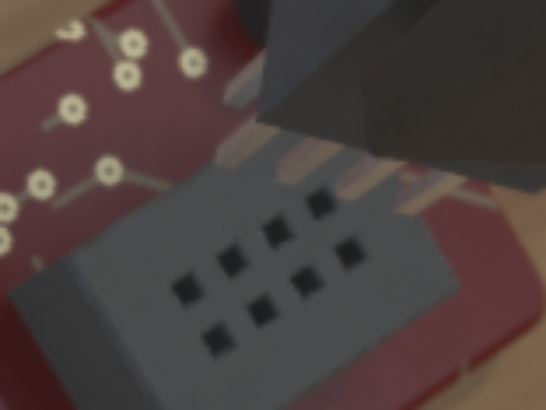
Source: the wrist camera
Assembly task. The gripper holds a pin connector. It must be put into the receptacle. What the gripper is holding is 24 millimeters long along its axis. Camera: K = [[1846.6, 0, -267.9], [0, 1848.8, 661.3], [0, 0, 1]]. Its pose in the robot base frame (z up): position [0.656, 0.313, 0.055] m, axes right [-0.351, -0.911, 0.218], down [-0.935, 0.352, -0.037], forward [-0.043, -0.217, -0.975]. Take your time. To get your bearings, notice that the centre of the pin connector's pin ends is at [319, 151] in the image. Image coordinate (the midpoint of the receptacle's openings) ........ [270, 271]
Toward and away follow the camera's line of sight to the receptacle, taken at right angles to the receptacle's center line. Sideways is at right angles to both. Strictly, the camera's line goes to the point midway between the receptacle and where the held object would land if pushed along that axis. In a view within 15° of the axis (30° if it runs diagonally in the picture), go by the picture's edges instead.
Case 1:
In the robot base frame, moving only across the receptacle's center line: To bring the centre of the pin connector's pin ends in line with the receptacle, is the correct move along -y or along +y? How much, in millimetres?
1.6 mm -y
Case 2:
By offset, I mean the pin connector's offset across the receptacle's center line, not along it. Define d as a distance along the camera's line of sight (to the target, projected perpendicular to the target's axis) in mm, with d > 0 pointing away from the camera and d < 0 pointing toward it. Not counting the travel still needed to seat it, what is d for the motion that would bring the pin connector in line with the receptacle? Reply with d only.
1.0
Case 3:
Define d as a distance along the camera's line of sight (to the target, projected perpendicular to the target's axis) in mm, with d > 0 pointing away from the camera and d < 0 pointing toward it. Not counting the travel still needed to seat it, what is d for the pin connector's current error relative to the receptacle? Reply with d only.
-1.0
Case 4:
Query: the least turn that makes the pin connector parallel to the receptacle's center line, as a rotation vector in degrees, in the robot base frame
[0, -5, 0]
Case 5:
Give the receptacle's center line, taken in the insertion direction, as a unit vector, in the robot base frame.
[0.00, 0.00, -1.00]
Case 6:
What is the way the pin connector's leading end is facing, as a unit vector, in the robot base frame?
[-0.09, 0.00, -1.00]
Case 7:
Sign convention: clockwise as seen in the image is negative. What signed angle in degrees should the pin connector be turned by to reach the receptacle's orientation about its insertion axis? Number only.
44
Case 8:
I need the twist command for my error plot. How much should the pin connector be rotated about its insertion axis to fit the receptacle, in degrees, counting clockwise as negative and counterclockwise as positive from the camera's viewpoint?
44°
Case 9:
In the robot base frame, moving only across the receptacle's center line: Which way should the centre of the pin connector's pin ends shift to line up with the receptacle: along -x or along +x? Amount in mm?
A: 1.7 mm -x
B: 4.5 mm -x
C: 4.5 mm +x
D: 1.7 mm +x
B
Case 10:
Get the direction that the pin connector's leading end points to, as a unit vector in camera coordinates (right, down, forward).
[-0.19, 0.12, 0.98]
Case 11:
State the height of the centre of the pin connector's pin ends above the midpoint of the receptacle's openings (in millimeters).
11.1
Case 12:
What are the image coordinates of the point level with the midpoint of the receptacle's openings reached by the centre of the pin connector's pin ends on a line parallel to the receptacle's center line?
[221, 208]
